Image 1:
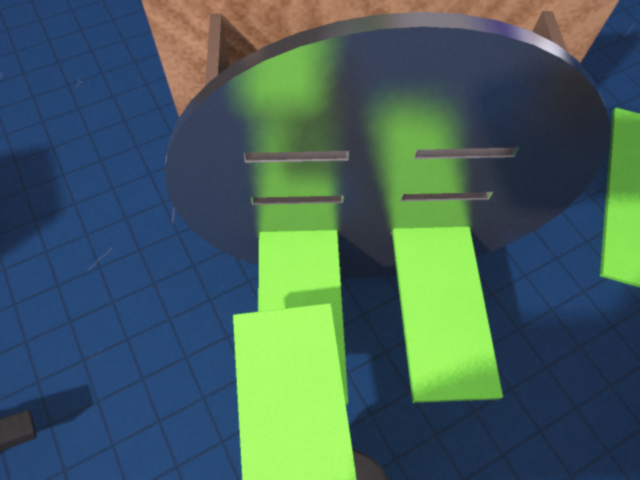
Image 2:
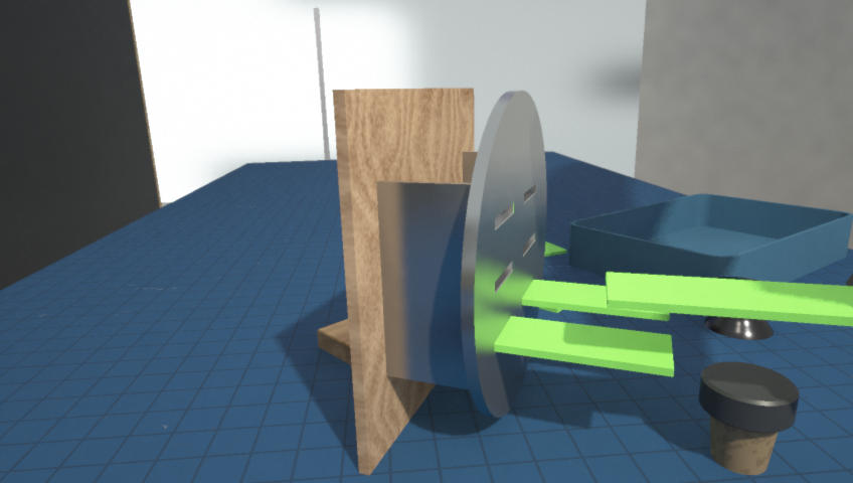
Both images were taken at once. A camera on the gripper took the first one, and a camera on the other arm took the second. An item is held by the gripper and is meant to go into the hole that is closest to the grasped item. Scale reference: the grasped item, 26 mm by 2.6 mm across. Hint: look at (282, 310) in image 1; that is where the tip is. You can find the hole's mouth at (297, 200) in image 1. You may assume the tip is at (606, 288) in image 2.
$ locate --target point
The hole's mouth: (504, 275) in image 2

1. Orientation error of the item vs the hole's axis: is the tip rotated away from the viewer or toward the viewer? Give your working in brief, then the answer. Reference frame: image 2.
Tip at (606, 288)
50 mm back along its center line: (782, 300)
If it were straight, that would be at (785, 305)
The difference has a component of 3.4 px away from the viewer
At about 0.84 px/mm, that's 3.4 / 0.84 = 4.0 mm
Its back end leans asin(4.0 / 50) = 5° that way, so its tip points toward the viewer
So: toward
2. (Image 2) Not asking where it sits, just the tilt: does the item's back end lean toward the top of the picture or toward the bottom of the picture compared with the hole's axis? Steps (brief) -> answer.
Tip at (606, 288)
50 mm back along its center line: (782, 300)
If it were straight, that would be at (785, 305)
The difference has a component of 4.9 px toward the top of the picture
At about 3.39 px/mm, that's 4.9 / 3.39 = 1.4 mm
Its back end leans asin(1.4 / 50) = 2° that way, so its tip points toward the bottom of the picture
So: up
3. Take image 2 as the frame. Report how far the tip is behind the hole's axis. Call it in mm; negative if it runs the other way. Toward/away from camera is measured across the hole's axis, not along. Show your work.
Image 2: tip at (606, 288), hole at (504, 275)
Image 1: tip at (282, 310), hole at (297, 200)
Let g be the gap along the axis, d the offset away from image 2's camera, and s the offset downward in image 2
s ≈ 1.1 mm
In image 2 it looks 32.9 mm out along the axis: 0.98 g + 0.22 d = 32.9
In image 1 it looks -4.9 mm across the axis (right is positive): 0.94 d - 0.33 s = -4.9
Solving: g = 34.7 mm, d = -4.8 mm
So: -4.8
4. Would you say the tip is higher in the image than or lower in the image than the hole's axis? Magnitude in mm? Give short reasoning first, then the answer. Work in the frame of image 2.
Tip at (606, 288), hole at (504, 275)
Gap along the axis ≈ 34.9 mm
Pushed straight in, it lands at (501, 278)
Its miss has a component of 3.3 px toward the bottom of the picture
Scale that way ≈ 2.85 px/mm
Offset = 3.3 / 2.85 = 1.2 mm
So: 1.2 mm lower
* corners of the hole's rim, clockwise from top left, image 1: (252, 198), (342, 196), (341, 202), (253, 204)
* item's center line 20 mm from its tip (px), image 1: (290, 385)
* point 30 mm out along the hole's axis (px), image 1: (300, 293)
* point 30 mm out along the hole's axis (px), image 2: (592, 283)
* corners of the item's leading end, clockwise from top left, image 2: (606, 272), (607, 299), (606, 307), (605, 279)
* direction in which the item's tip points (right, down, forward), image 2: [-0.96, -0.05, 0.28]
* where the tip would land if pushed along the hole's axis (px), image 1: (281, 199)
